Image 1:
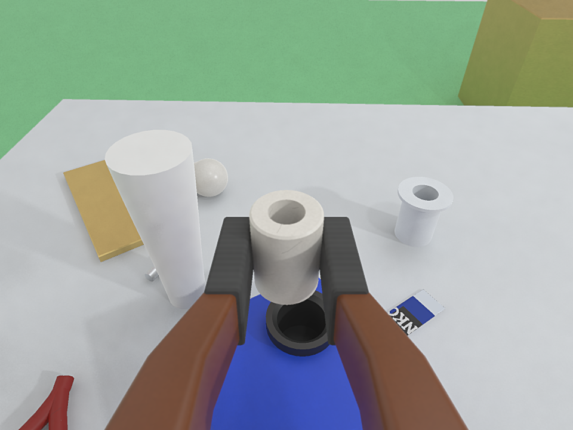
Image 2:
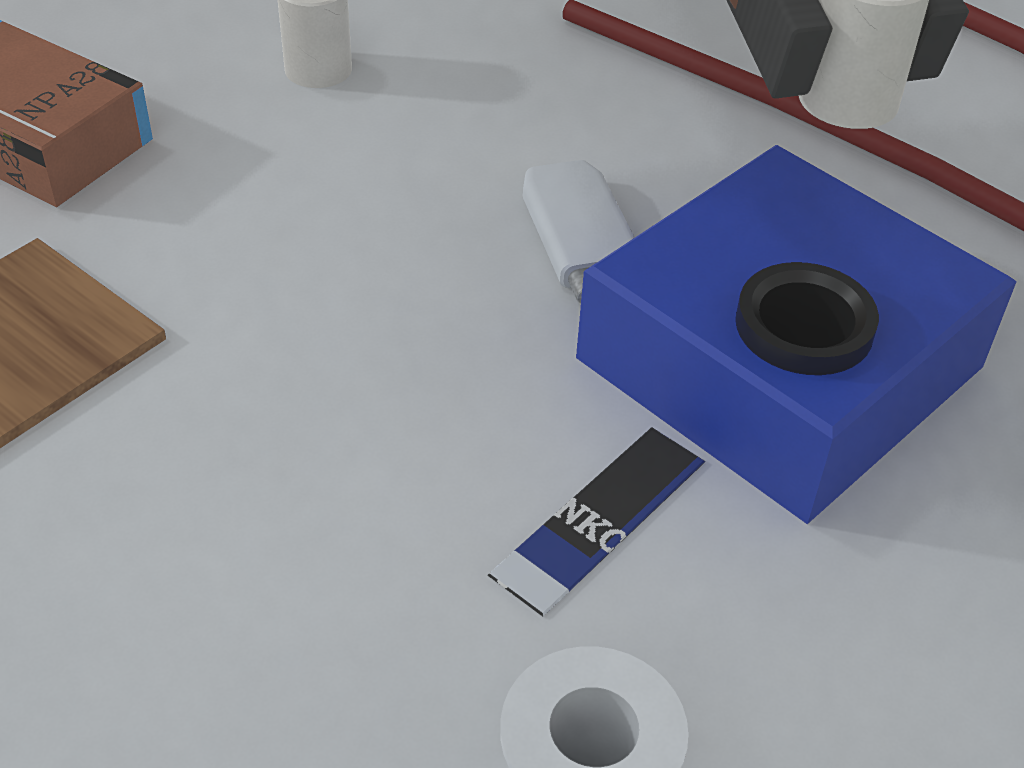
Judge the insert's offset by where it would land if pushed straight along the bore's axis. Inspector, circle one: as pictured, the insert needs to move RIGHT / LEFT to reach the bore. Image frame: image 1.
Right
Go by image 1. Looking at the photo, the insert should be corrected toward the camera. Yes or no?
No
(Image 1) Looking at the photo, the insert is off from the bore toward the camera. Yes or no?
Yes
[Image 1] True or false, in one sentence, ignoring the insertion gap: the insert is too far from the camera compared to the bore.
False, it is not too far from the camera.
